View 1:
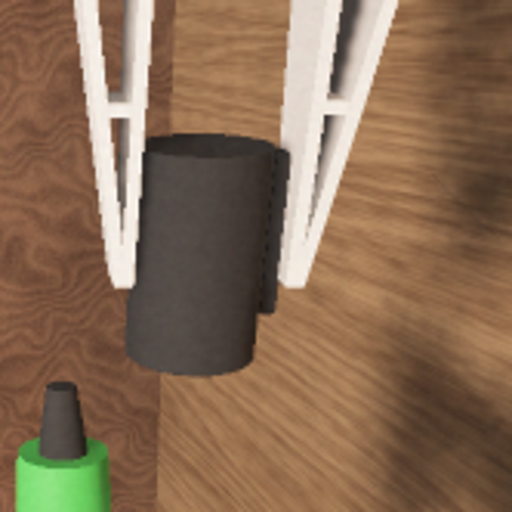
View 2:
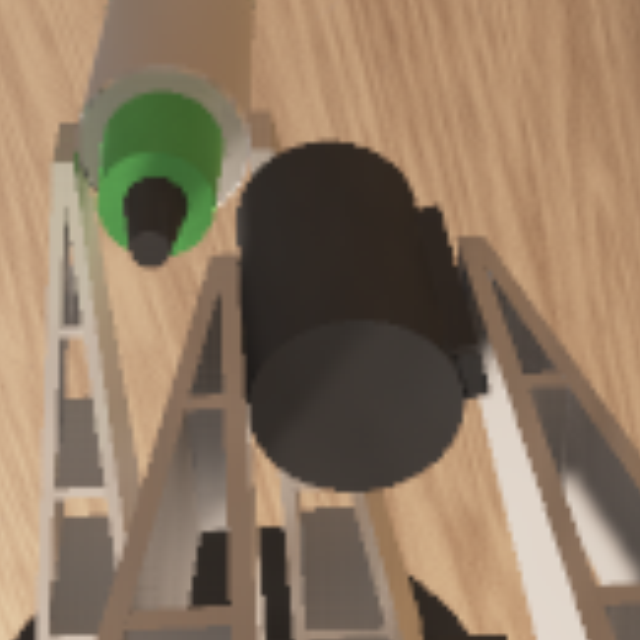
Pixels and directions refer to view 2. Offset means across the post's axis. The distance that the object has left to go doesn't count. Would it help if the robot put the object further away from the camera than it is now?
Yes

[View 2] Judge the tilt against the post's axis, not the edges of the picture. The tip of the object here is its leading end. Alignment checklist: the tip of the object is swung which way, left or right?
left

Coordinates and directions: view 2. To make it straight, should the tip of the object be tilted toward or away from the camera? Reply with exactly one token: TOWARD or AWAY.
AWAY

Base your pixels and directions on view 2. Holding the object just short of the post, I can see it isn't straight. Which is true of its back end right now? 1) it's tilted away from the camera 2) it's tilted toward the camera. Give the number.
1

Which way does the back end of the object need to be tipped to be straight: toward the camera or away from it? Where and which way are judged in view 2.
The back end needs to be tipped toward the camera.

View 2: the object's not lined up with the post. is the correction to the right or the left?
to the left

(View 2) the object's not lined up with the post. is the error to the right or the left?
to the right

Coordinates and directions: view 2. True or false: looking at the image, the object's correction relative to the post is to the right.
False
